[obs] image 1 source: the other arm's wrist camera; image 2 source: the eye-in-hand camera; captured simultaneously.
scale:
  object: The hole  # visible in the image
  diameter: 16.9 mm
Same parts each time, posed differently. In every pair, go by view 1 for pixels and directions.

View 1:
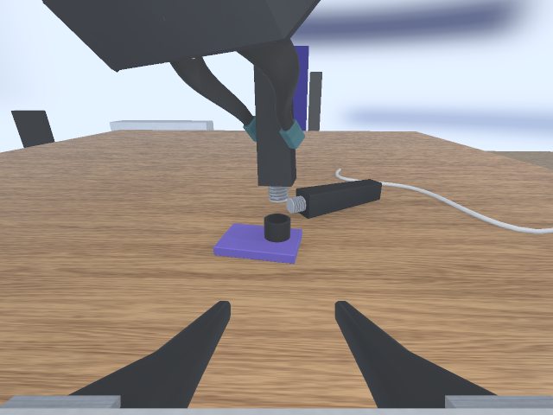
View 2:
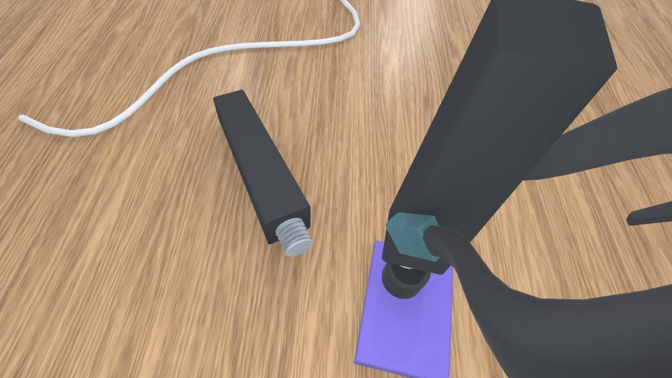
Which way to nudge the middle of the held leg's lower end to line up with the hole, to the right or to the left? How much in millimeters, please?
left, 1 mm

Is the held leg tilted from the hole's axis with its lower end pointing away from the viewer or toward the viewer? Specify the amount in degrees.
0°

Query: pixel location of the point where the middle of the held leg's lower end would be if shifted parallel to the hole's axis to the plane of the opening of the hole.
(278, 216)

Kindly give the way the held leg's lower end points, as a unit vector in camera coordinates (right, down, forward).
[0.03, 0.93, 0.37]

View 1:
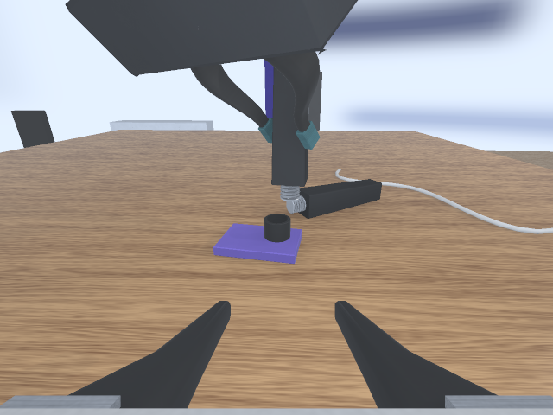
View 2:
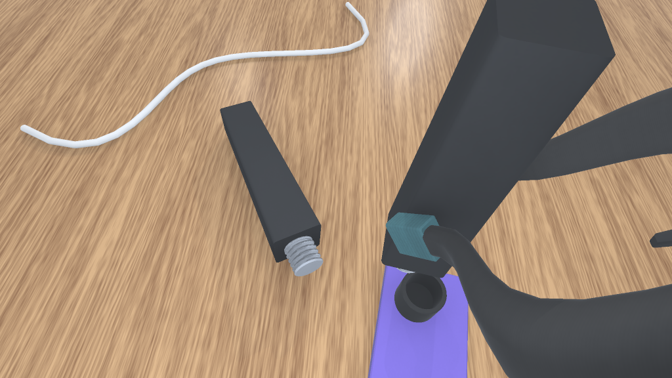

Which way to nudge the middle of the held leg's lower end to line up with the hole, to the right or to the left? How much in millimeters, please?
left, 10 mm

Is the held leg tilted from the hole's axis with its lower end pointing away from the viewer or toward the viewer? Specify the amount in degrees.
0°

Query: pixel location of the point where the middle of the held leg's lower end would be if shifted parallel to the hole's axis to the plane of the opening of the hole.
(289, 213)

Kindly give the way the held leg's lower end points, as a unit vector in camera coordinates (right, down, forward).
[0.00, 0.92, 0.38]

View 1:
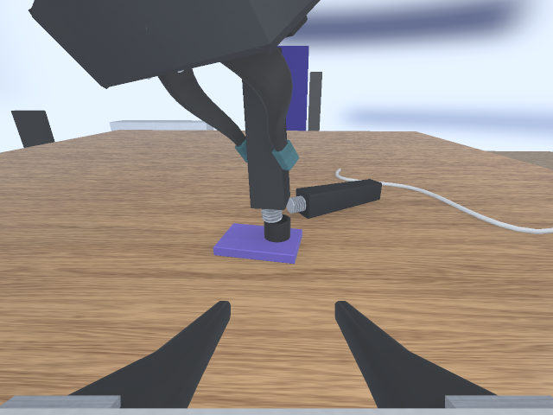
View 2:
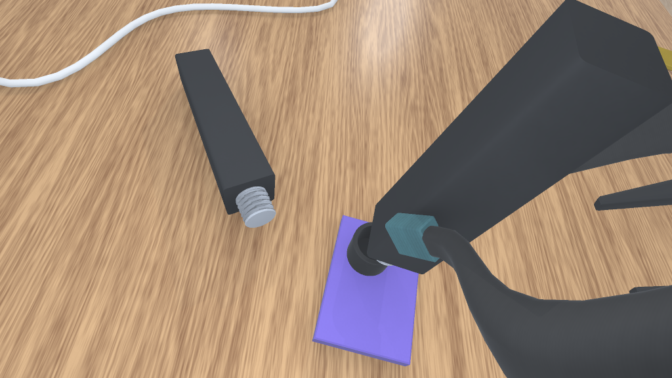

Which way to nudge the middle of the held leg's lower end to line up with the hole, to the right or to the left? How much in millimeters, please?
right, 4 mm

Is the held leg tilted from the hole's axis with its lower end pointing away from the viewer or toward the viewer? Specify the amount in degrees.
away, 6°

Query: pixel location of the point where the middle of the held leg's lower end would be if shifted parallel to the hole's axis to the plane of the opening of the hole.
(272, 220)

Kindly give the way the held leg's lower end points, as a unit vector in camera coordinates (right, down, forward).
[0.04, 0.88, 0.48]
